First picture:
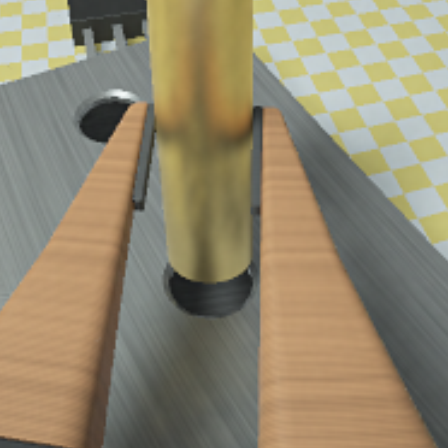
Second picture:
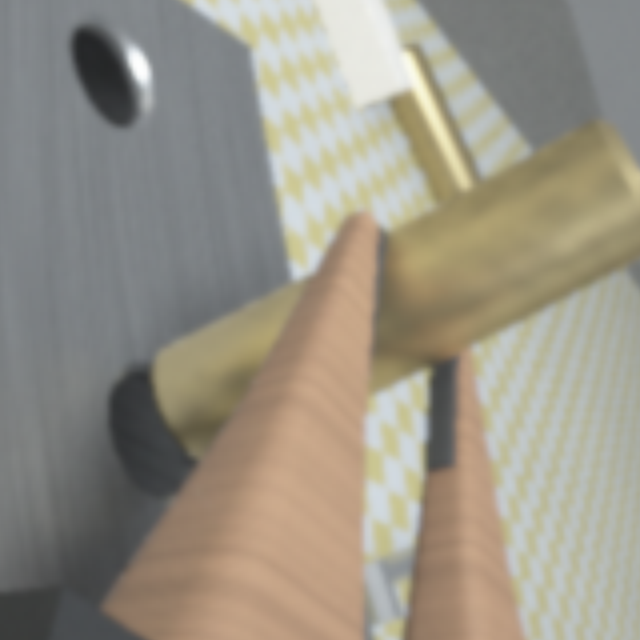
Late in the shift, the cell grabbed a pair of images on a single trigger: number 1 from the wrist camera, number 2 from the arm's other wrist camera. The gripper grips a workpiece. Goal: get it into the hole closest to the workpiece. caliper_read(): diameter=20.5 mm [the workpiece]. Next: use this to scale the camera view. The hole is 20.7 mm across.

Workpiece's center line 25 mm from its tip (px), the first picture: (206, 180)
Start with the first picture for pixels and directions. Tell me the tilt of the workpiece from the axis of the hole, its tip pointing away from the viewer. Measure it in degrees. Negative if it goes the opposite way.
-10
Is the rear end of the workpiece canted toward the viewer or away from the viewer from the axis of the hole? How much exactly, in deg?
10° away
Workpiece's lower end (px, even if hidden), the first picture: (210, 257)
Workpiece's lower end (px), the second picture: (185, 410)
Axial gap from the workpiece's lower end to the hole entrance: 5.1 mm
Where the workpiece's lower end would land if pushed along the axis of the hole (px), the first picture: (211, 269)
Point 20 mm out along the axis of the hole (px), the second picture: (260, 401)
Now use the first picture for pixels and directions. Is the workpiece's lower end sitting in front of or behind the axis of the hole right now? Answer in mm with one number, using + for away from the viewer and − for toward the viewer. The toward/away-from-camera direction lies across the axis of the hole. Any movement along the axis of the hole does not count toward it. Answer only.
2.9
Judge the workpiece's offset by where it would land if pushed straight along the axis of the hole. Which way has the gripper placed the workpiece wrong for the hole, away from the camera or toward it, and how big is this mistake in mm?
Away from the camera, 2.9 mm.
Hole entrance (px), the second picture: (158, 432)
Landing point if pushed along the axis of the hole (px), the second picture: (161, 418)
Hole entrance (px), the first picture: (210, 278)
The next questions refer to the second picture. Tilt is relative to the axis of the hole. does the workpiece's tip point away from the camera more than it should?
no
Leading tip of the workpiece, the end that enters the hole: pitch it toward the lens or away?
Away
